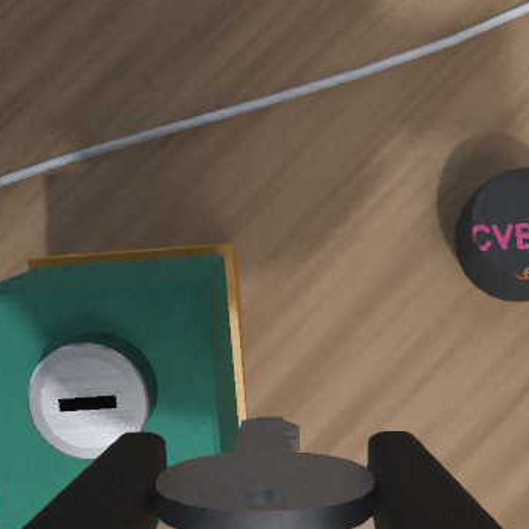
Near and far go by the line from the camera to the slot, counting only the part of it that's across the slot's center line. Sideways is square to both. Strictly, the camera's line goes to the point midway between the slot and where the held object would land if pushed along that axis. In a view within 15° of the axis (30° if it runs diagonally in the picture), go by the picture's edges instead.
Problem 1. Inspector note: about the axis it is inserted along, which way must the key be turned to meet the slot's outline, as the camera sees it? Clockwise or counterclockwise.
counterclockwise
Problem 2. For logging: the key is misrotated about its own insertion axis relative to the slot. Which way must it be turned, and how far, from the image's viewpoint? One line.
counterclockwise 4 degrees
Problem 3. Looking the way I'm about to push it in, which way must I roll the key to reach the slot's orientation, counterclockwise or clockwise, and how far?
Counterclockwise, 4°.
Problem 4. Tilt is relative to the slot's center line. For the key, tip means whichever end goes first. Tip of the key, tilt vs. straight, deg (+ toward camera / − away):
-5°
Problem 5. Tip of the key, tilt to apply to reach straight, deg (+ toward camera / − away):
5°
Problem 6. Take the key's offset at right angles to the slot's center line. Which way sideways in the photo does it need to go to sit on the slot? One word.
left
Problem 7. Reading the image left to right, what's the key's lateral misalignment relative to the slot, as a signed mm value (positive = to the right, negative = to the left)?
+27 mm
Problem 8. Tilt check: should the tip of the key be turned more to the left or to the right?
left
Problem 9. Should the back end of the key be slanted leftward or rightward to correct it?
It should be slanted rightward.
